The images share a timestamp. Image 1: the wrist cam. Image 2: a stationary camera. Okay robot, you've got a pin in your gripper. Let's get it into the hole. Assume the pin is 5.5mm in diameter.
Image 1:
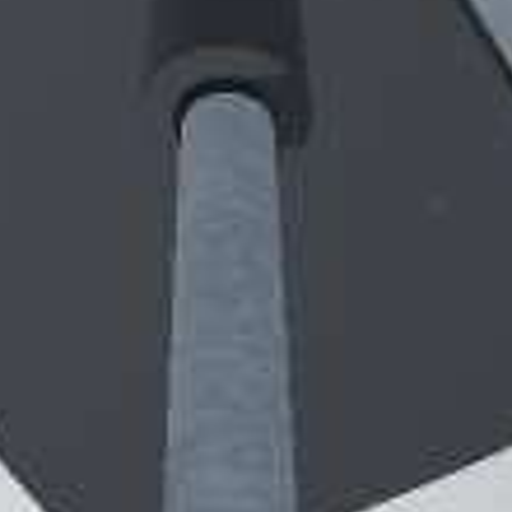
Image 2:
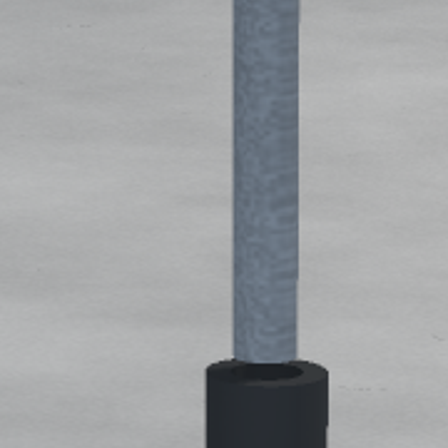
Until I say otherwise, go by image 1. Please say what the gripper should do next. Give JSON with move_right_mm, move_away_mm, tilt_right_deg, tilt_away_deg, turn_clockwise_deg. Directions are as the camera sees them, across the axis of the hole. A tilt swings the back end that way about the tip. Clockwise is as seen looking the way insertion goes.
{"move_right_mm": -0.1, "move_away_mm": 0.0, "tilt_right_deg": 0, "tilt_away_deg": 0, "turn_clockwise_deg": 0}
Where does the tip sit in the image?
[227, 131]
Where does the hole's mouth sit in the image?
[225, 119]
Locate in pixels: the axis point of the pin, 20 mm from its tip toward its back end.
[228, 325]
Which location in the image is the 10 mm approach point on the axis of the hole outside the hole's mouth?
[224, 206]
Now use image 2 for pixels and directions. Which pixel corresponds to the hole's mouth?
[266, 371]
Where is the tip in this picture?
[265, 355]
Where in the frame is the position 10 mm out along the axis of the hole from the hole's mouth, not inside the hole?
[267, 256]
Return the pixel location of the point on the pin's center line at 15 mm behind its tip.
[265, 182]
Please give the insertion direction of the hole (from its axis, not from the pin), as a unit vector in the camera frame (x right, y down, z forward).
[-0.05, 0.95, 0.31]
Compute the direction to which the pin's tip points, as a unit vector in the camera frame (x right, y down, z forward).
[-0.04, 0.95, 0.32]
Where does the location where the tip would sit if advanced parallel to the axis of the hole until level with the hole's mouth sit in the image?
[265, 371]
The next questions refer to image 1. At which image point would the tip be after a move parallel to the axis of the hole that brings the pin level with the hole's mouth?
[227, 120]
